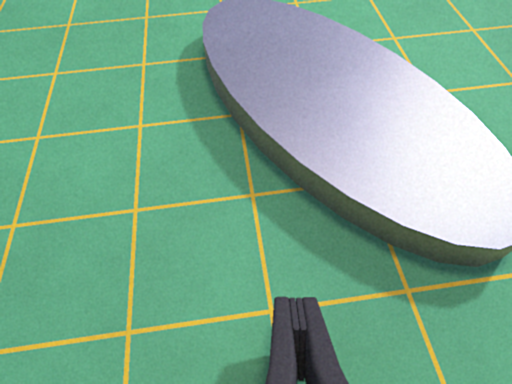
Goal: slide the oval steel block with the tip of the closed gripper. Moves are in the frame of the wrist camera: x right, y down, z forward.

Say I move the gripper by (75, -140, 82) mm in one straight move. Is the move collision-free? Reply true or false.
false

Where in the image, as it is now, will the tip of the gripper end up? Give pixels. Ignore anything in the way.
(411, 20)

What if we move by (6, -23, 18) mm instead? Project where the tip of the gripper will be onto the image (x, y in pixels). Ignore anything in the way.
(304, 245)

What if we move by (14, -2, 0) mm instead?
(335, 314)

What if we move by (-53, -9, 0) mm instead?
(137, 294)
